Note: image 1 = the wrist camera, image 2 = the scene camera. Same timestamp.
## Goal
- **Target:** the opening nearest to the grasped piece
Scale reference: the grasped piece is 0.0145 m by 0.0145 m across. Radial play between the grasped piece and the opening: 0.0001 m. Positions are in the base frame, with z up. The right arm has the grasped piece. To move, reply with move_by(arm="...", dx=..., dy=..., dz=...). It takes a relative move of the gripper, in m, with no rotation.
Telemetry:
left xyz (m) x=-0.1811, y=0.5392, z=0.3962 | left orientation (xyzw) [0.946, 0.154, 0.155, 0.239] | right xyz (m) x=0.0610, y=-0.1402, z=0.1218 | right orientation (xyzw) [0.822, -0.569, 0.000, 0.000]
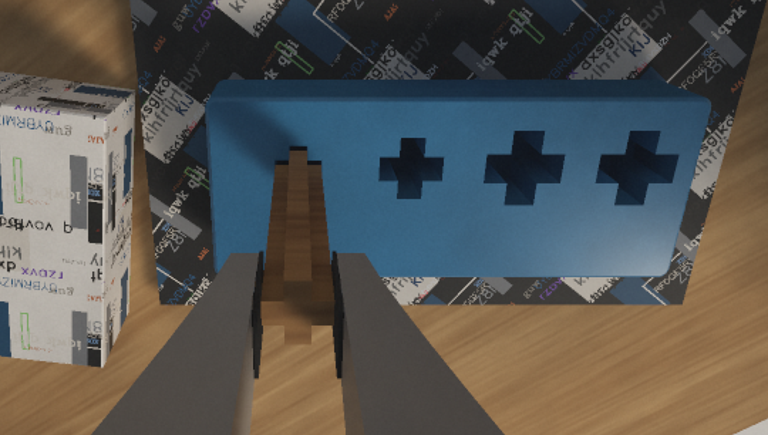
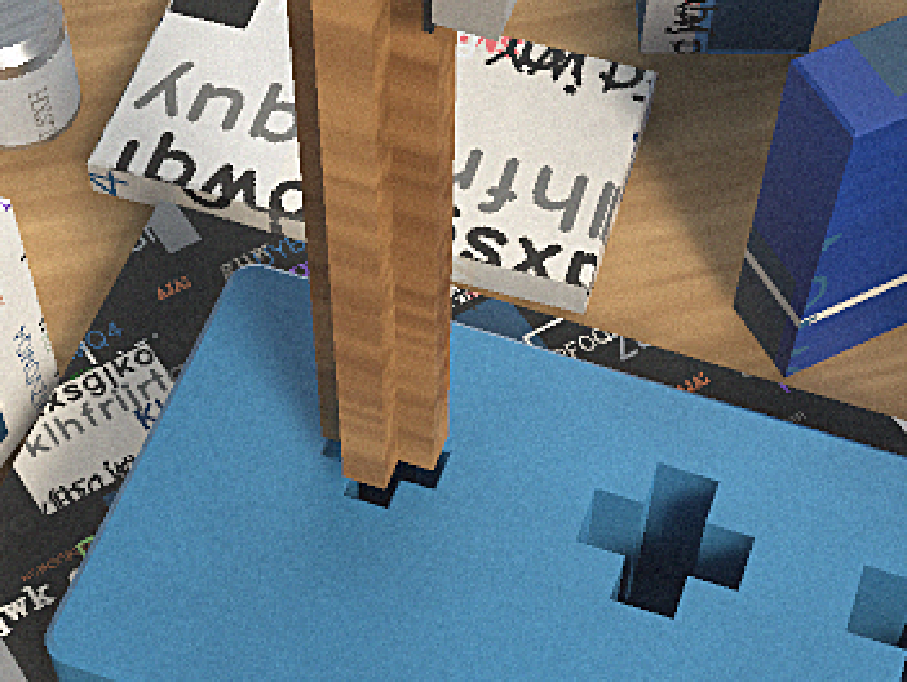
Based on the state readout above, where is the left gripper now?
x=-0.1811, y=0.5392, z=0.3962
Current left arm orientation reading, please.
[0.946, 0.154, 0.155, 0.239]
